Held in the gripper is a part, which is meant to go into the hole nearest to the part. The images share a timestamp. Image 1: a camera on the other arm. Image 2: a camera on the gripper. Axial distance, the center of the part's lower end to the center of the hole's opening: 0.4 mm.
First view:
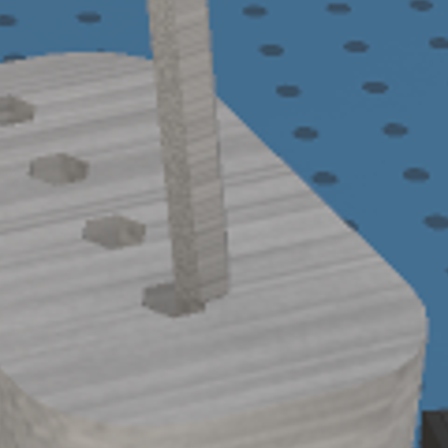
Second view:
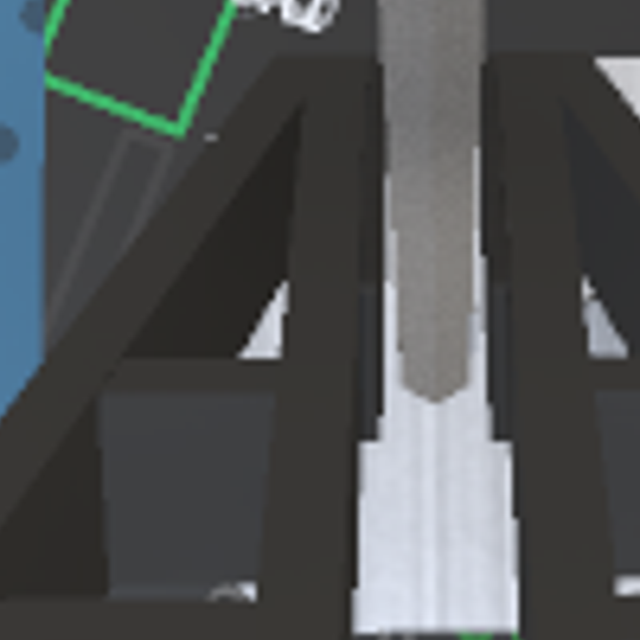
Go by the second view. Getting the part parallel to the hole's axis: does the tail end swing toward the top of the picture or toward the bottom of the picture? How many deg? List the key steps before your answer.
Tip at (434, 367)
50 mm back along its center line: (432, 84)
If it were straight, that would be at (409, 260)
The difference has a component of 178.0 px toward the top of the picture
At about 24.31 px/mm, that's 178.0 / 24.31 = 7.3 mm
Its tail end leans asin(7.3 / 50) = 8° that way, so its tip points toward the bottom of the picture
So: 8 degrees down
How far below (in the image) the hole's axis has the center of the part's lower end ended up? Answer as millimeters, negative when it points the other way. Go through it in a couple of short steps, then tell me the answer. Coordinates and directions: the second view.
Tip at (434, 367), hole at (436, 328)
Gap along the axis ≈ 0.4 mm
Pushed straight in, it lands at (435, 368)
Its miss has a component of 40.3 px toward the bottom of the picture
Scale that way ≈ 17.51 px/mm
Offset = 40.3 / 17.51 = 2.3 mm
So: +2.3
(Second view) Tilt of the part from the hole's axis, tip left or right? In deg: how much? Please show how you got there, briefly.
Tip at (434, 367)
50 mm back along its center line: (432, 84)
If it were straight, that would be at (409, 260)
The difference has a component of 22.6 px right
At about 24.58 px/mm, that's 22.6 / 24.58 = 0.9 mm
Its tail end leans asin(0.9 / 50) = 1° that way, so its tip points left
So: 1 degree left
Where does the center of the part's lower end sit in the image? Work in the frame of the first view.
(203, 288)
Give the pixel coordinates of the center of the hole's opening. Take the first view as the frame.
(174, 299)
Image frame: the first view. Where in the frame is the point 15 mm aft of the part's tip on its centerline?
(187, 114)
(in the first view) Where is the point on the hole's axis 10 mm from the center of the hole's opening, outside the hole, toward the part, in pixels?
(182, 180)
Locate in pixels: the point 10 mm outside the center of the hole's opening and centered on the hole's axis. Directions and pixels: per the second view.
(432, 309)
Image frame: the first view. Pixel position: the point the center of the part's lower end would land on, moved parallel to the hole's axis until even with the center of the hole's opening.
(203, 293)
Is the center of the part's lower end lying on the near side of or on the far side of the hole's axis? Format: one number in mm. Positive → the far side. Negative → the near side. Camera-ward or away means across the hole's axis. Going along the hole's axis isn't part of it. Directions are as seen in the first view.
+1.0
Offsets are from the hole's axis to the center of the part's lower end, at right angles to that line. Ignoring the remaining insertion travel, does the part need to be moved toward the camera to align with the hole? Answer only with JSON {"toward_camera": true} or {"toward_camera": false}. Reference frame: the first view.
{"toward_camera": true}
